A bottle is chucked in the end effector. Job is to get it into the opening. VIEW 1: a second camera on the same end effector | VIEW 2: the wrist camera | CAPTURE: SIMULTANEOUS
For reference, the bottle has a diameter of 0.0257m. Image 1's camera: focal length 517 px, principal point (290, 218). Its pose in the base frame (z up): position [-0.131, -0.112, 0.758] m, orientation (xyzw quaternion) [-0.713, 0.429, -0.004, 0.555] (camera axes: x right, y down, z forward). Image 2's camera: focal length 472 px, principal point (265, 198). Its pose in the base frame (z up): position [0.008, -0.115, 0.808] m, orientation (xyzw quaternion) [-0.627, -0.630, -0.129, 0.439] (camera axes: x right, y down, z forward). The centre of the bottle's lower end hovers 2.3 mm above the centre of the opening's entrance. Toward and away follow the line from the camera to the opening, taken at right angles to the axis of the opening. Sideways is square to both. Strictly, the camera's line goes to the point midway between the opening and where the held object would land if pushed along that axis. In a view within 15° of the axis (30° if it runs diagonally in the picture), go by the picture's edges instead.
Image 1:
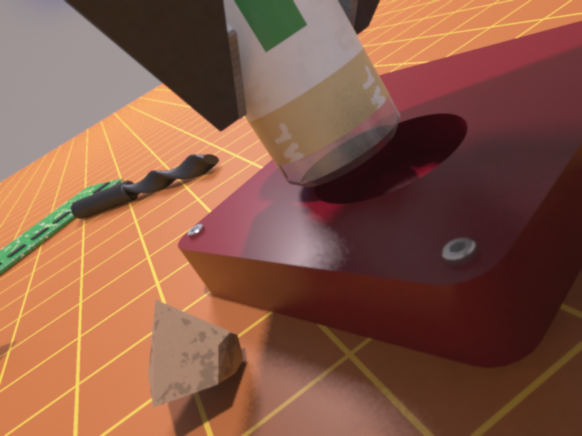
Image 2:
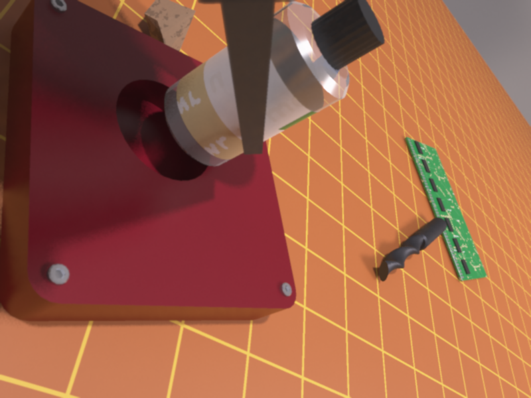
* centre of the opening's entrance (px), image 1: (386, 156)
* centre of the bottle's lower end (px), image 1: (346, 155)
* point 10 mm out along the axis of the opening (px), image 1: (365, 110)
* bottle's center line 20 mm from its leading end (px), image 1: (294, 67)
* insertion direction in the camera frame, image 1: [0.47, 0.79, 0.38]
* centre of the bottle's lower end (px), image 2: (194, 127)
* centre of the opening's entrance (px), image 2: (167, 129)
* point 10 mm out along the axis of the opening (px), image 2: (189, 111)
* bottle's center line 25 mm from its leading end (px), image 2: (262, 85)
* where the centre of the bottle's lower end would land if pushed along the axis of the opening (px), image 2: (189, 131)
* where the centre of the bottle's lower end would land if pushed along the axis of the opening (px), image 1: (351, 164)
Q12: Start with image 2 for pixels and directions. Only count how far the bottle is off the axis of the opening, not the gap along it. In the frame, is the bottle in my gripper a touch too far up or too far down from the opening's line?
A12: down
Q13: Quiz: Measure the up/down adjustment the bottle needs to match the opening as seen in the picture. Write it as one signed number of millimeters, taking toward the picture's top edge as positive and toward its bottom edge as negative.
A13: +4 mm
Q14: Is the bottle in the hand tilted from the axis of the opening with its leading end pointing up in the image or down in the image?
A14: up
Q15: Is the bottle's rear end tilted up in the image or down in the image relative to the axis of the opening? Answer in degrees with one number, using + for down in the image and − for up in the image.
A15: 4.6
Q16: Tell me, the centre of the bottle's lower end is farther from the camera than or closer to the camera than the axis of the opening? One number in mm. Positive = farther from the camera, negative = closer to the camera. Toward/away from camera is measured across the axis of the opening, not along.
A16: 7
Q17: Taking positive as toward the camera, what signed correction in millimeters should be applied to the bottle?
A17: +7 mm
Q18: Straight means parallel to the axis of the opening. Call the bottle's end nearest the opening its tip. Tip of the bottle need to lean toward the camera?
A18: No
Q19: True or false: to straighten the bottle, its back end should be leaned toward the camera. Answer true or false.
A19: true
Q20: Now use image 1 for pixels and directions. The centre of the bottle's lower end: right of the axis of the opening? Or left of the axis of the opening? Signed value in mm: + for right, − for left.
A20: -7
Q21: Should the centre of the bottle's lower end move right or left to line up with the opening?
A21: right
